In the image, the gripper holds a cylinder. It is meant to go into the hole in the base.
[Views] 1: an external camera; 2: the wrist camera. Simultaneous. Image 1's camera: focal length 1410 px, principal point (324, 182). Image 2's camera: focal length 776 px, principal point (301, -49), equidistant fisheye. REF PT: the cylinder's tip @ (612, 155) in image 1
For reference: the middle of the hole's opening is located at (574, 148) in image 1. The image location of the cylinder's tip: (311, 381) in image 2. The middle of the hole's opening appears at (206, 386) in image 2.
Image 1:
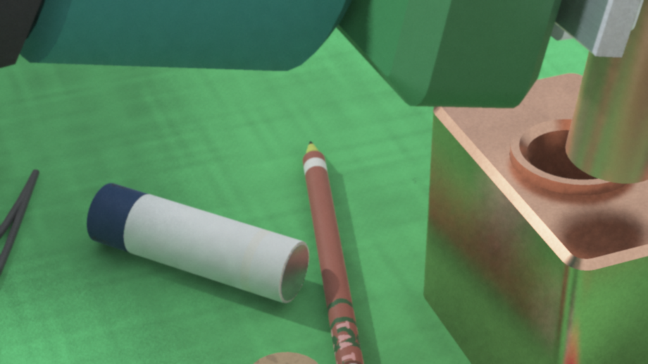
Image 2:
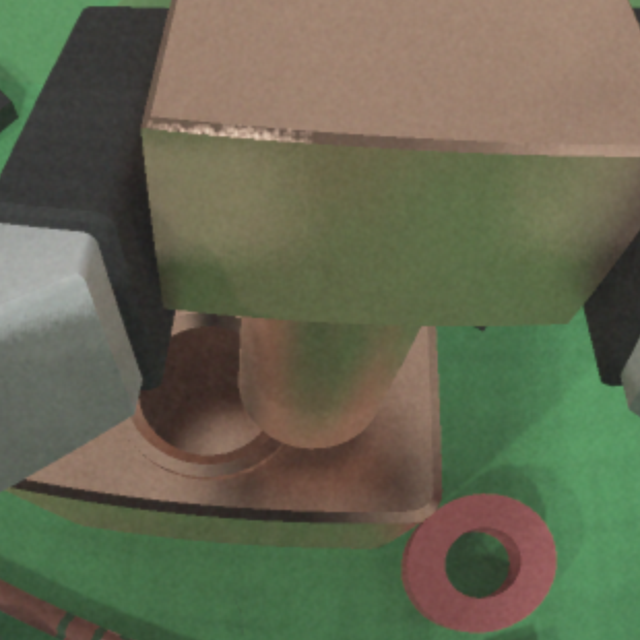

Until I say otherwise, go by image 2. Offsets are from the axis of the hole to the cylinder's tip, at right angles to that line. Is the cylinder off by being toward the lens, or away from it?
Toward the lens, 3.8 mm.

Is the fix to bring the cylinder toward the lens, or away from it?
Away from the lens, 3.8 mm.

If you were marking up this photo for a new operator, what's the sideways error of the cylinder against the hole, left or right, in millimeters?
Right, 16.4 mm

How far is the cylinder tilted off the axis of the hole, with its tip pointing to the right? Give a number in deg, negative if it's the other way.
-4.6

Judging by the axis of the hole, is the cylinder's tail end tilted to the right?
Yes

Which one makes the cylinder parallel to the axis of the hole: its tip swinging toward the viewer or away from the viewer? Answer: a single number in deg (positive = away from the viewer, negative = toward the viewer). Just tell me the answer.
3.9
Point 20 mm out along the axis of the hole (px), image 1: (583, 78)
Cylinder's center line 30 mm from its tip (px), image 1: (642, 44)
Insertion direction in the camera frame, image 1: [0.00, 0.82, 0.57]
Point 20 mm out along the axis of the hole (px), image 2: (193, 348)
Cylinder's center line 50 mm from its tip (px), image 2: (357, 207)
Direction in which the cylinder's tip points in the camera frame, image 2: [-0.08, 0.79, 0.61]
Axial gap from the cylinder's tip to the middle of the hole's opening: 8.6 mm
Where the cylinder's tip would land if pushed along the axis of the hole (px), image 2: (310, 396)
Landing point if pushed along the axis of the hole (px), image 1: (608, 185)
